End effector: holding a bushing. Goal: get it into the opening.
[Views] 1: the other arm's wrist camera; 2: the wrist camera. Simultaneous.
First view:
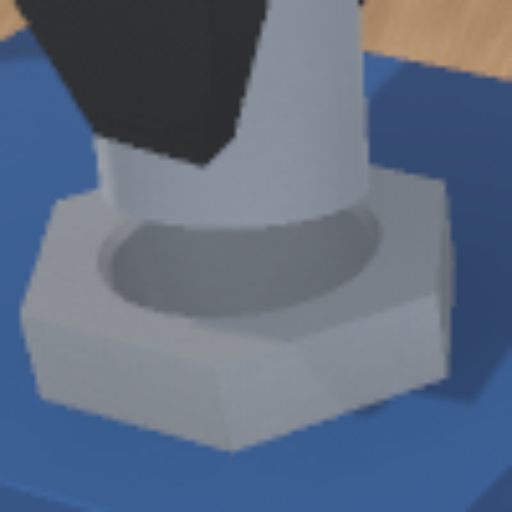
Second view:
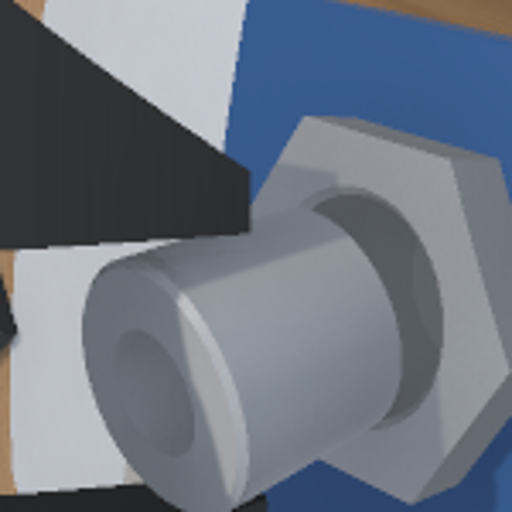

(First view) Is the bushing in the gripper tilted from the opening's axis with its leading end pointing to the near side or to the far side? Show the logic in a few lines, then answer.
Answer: If it were straight, the bushing would be seen about 64° from end-on
It's seen about 73° from end-on
Its rear end leans 73 - 64 = 9° to the far side, so its leading end points to the near side
Answer: Near side

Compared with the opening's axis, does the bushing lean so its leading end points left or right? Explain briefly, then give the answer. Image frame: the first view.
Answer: Leading end at (236, 186)
10 mm back along its center line: (227, 81)
If it were straight, that would be at (219, 87)
The difference has a component of 9.5 px right
At about 10.62 px/mm, that's 9.5 / 10.62 = 0.9 mm
Its rear end leans asin(0.9 / 10) = 5° that way, so its leading end points left
Answer: Left

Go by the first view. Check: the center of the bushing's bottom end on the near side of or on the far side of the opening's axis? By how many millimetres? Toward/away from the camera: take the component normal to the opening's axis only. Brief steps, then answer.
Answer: The first view: leading end at (236, 186), opening at (239, 245)
The second view: leading end at (313, 322), opening at (350, 309)
Let g be the gap along the axis, d the offset away from the first view's camera, and s the offset to the right in the first view
s ≈ 0.8 mm
In the first view it looks 5.5 mm out along the axis: 0.89 g + 0.45 d = 5.5
In the second view it looks 0.8 mm across the axis (down is positive): 0.96 d + 0.29 s = 0.8
Solving: g = 5.9 mm, d = 0.6 mm
Answer: 0.6 mm to the far side

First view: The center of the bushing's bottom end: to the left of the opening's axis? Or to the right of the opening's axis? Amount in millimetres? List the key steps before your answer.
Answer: Leading end at (236, 186), opening at (239, 245)
Gap along the axis ≈ 5.9 mm
Pushed straight in, it lands at (246, 241)
Its miss has a component of 7.6 px right
Scale that way ≈ 10.15 px/mm
Offset = 7.6 / 10.15 = 0.7 mm
Answer: 0.7 mm right

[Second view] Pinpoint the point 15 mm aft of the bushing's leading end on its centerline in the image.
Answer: (217, 365)

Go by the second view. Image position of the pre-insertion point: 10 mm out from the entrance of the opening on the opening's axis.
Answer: (289, 319)

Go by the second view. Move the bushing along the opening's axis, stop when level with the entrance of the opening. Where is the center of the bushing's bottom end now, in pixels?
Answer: (348, 316)

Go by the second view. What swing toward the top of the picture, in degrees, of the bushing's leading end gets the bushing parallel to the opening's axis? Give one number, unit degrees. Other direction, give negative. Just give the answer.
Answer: -10

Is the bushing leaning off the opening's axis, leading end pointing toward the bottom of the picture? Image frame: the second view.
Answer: No

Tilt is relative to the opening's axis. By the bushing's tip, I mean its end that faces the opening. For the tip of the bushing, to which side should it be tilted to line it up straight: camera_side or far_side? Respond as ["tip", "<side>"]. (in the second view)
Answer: ["tip", "far_side"]

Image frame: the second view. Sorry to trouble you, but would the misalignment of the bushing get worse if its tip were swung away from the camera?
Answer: No
